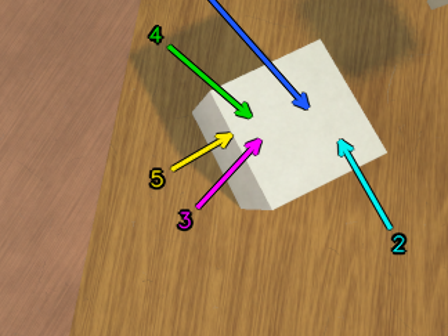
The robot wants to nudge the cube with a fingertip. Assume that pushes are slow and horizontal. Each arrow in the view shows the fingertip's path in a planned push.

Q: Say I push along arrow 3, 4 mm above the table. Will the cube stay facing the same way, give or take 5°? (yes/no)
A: yes
